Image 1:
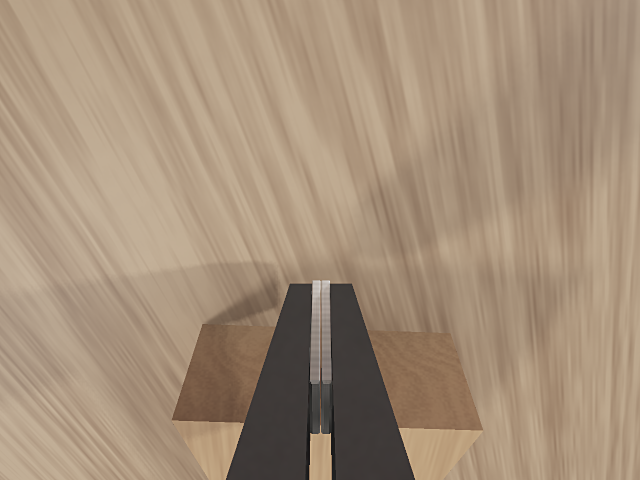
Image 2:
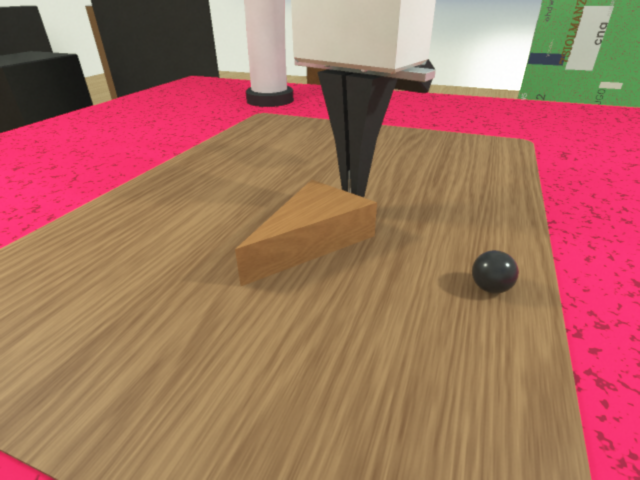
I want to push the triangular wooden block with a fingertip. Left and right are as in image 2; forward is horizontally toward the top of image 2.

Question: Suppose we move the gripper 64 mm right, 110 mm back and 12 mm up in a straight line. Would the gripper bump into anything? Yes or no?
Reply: Yes
